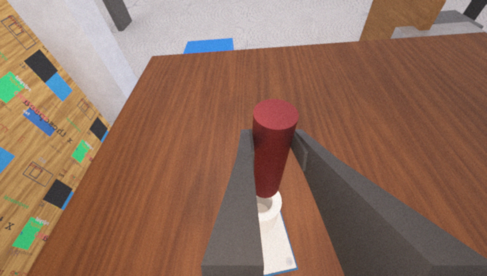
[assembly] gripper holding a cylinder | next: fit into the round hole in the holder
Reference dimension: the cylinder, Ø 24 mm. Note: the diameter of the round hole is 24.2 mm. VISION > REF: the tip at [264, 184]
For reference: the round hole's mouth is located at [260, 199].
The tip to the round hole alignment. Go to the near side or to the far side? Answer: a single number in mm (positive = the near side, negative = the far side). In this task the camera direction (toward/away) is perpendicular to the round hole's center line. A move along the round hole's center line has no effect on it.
-5.0

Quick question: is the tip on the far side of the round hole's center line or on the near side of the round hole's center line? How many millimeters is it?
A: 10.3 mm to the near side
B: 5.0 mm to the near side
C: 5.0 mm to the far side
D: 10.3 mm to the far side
B
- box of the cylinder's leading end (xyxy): [249, 171, 279, 198]
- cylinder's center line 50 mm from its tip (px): [270, 146]
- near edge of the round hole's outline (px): [258, 211]
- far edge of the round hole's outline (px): [262, 188]
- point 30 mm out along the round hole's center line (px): [262, 185]
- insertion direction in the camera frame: [0.00, 0.65, 0.76]
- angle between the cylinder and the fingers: 63 degrees
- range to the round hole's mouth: 21.2 cm
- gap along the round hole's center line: 41.1 mm
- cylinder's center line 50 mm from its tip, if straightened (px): [270, 146]
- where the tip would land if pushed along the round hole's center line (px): [261, 204]
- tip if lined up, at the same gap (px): [263, 178]
